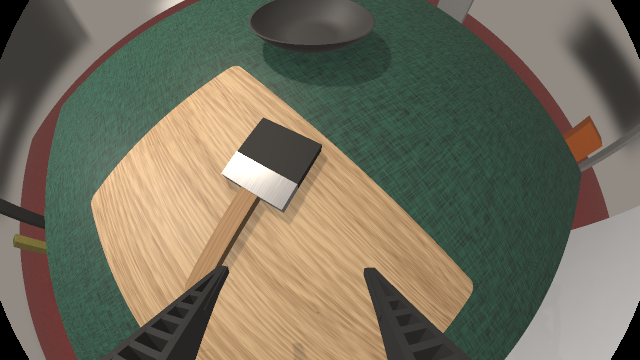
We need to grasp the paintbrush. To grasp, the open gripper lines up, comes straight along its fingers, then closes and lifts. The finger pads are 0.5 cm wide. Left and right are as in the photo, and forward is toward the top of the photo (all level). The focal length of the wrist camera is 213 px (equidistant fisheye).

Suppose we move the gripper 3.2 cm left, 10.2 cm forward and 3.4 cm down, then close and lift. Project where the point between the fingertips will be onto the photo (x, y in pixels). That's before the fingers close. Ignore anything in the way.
(263, 136)

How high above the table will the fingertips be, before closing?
3.8 cm

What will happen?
The fingers miss it, and close on air.
